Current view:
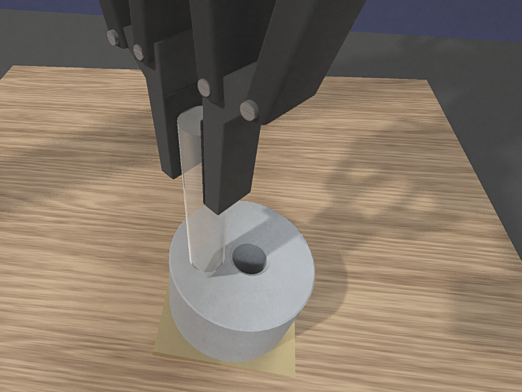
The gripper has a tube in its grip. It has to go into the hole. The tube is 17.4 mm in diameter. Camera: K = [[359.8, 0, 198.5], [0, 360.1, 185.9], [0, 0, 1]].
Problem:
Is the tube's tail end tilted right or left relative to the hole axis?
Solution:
Left

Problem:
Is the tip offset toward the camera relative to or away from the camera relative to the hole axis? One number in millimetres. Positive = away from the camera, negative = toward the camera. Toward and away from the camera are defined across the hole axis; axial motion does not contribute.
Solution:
-17

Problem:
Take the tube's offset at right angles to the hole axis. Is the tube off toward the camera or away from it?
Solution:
toward

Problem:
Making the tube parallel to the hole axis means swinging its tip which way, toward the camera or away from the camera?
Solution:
Away

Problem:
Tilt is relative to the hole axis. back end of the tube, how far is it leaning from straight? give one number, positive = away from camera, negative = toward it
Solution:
+3°
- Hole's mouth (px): (250, 256)
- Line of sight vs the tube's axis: 32°
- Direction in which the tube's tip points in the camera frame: [0.03, 0.71, 0.70]
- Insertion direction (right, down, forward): [-0.06, 0.65, 0.76]
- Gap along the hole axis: 0 mm
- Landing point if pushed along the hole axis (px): (207, 274)
